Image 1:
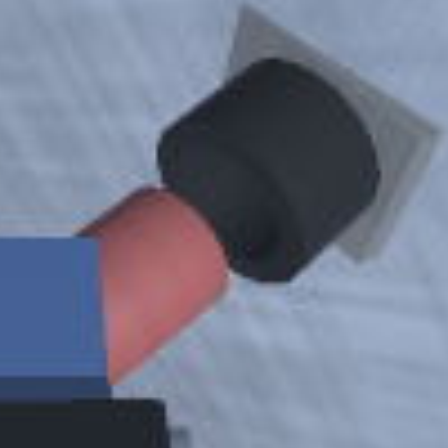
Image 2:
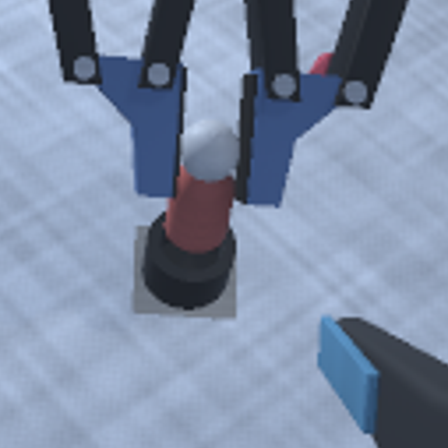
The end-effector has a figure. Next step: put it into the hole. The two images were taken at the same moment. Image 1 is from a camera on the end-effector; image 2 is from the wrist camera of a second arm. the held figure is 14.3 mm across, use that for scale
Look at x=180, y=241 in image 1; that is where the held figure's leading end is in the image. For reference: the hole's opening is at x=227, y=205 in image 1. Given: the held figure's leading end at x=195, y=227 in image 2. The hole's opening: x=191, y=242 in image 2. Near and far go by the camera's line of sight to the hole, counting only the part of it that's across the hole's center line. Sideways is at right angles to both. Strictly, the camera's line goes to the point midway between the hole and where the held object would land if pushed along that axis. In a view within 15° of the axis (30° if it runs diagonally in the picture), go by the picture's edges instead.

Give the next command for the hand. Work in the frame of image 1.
It's lined up and straight, so slide it straight in.
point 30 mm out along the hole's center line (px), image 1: x=9, y=377
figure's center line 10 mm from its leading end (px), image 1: x=110, y=296
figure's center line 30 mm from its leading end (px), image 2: x=210, y=147
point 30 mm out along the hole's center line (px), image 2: x=209, y=166
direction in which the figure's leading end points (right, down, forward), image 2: [0.01, 0.57, 0.82]
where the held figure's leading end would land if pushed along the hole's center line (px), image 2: x=191, y=243
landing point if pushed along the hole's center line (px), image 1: x=226, y=204
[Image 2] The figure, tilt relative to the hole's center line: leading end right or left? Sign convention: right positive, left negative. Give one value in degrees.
1
